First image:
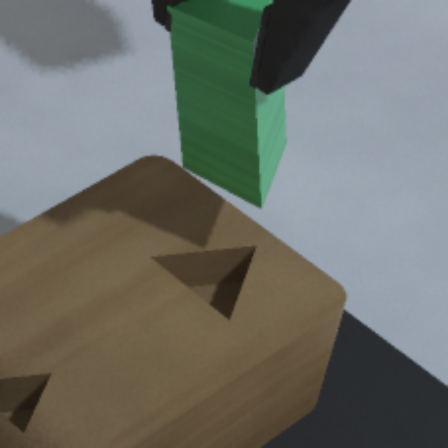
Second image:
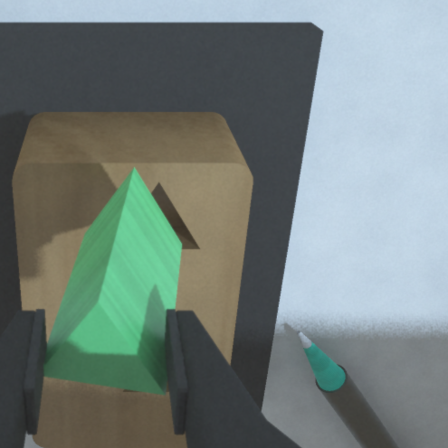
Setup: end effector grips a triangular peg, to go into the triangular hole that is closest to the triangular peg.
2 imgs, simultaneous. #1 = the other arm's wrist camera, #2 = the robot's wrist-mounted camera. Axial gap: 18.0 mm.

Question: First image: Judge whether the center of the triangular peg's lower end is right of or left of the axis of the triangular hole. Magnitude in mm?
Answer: Right, 2.8 mm

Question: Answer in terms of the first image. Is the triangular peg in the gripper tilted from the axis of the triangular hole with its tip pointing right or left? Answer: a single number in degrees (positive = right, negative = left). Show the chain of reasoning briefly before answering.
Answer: Tip at [243, 173]
30 mm back along its center line: [236, 66]
If it were straight, that would be at [262, 71]
The difference has a component of 26.8 px left
At about 4.58 px/mm, that's 26.8 / 4.58 = 5.9 mm
Its back end leans asin(5.9 / 30) = 11° that way, so its tip points right
So: +11

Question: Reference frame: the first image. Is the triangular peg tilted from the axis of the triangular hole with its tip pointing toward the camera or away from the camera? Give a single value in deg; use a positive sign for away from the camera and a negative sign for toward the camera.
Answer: -3

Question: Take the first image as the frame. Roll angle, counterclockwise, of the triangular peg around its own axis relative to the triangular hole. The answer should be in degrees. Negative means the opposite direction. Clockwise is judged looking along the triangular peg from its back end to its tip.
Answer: 0

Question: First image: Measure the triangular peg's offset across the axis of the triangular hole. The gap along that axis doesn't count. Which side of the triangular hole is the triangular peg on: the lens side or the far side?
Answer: the far side

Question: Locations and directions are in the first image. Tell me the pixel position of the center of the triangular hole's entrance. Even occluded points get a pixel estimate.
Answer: [211, 273]

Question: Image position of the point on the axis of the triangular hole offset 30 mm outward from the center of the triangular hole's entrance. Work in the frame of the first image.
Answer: [229, 180]

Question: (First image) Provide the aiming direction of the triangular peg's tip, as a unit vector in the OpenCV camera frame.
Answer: [0.21, 0.74, 0.64]

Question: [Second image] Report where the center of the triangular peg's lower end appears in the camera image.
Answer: [133, 216]

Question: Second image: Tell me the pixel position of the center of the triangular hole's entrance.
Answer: [157, 227]

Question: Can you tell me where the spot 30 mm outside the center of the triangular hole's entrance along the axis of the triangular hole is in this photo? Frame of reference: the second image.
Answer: [166, 295]

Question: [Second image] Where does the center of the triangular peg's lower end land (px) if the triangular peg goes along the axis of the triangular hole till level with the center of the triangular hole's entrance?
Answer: [130, 181]

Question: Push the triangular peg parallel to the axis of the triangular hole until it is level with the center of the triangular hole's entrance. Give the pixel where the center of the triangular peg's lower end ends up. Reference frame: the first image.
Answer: [232, 227]

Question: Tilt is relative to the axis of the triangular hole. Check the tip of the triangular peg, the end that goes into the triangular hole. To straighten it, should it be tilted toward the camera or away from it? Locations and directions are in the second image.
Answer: Away from it

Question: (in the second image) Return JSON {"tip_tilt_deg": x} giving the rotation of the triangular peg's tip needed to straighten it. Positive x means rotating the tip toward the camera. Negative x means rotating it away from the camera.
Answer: {"tip_tilt_deg": -3}

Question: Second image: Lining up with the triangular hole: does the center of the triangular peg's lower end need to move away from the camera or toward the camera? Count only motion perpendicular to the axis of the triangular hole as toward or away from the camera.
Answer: Away

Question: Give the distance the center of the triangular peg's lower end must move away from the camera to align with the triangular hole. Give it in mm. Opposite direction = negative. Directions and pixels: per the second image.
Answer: +16.2
